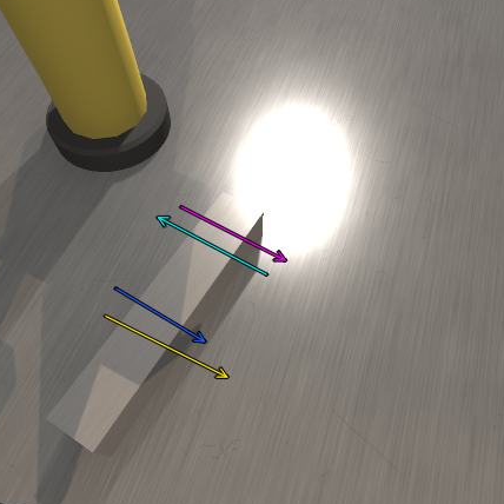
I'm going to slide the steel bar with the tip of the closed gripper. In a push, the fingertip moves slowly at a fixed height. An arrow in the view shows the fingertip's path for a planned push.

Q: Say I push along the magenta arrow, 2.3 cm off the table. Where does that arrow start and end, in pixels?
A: From [181, 206] to [284, 260]

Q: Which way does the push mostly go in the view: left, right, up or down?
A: right

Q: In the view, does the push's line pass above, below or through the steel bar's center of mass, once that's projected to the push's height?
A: Above it

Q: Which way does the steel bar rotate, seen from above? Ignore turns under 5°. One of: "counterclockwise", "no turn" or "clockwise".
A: clockwise
